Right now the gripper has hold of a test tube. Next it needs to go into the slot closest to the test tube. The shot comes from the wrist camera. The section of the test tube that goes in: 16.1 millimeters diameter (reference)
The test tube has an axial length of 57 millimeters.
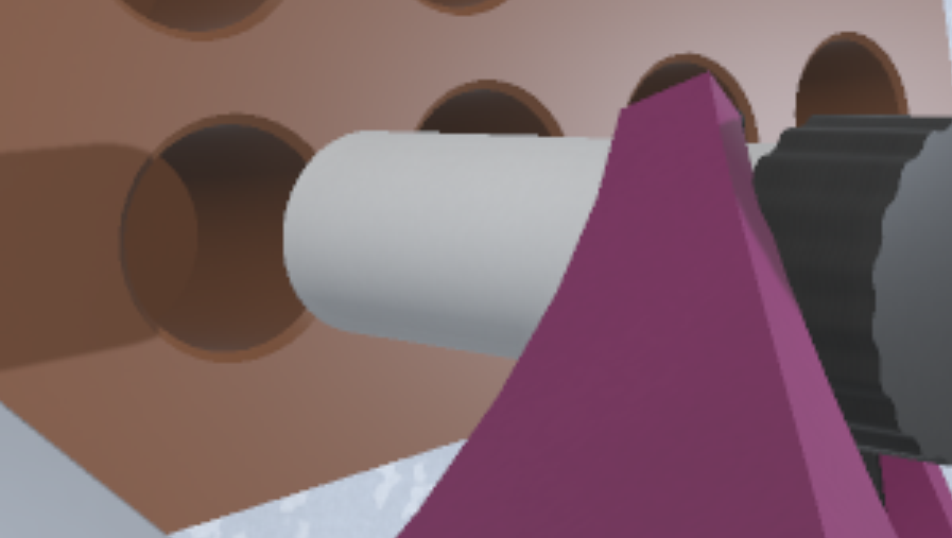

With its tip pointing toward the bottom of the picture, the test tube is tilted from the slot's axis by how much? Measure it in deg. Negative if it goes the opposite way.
-4
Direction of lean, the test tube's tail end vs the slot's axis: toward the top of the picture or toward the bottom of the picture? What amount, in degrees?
Down, 4 degrees
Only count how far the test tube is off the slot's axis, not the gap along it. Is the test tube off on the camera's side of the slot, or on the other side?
the other side
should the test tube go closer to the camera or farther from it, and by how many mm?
closer to the camera, 4.1 mm
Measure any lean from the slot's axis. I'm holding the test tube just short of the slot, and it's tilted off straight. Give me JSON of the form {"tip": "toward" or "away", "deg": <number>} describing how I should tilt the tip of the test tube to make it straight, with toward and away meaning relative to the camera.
{"tip": "away", "deg": 5}
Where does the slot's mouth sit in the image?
x=237, y=237
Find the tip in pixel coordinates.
x=359, y=230
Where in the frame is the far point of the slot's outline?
x=335, y=235
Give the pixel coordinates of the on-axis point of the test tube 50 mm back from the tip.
x=869, y=279
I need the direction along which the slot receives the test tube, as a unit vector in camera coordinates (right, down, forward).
[-0.69, 0.09, 0.72]
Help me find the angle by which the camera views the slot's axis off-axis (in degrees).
29 degrees
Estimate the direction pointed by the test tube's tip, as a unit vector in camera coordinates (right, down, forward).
[-0.75, 0.01, 0.66]
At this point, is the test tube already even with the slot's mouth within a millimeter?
No
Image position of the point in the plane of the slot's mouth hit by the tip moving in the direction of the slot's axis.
x=280, y=231
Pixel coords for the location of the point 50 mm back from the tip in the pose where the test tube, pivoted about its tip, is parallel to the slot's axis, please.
x=826, y=222
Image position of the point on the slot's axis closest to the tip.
x=315, y=236
